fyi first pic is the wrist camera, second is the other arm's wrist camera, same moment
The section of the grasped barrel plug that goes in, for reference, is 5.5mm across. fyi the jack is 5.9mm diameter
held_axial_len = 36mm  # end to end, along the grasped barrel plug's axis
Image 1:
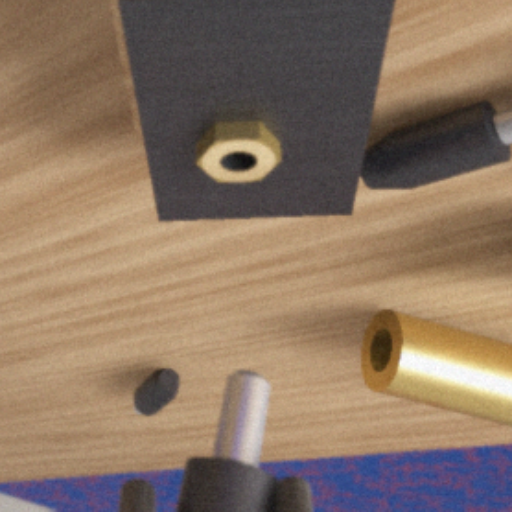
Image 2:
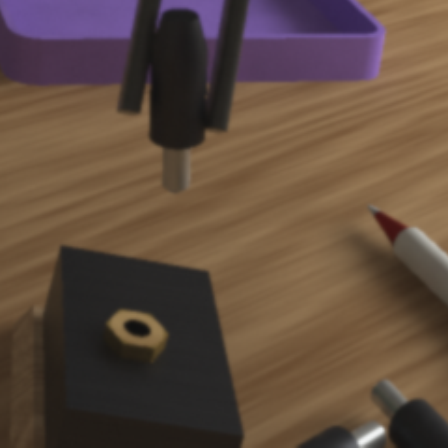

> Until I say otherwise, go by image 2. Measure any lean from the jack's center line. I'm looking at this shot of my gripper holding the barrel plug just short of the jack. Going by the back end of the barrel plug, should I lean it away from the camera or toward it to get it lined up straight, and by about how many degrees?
Away from the camera, 3°
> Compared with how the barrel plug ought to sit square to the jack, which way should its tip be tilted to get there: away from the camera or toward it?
Toward it
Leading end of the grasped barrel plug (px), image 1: (249, 375)
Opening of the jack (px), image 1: (238, 161)
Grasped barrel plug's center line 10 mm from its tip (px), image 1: (234, 463)
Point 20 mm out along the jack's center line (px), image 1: (245, 287)
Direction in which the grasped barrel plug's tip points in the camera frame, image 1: [0.21, -0.75, 0.63]
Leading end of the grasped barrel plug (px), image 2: (175, 187)
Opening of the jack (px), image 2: (137, 328)
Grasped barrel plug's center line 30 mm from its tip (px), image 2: (179, 44)
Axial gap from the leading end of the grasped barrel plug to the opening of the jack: 31.4 mm
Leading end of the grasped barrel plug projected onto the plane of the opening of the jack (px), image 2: (136, 328)
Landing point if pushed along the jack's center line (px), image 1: (238, 161)
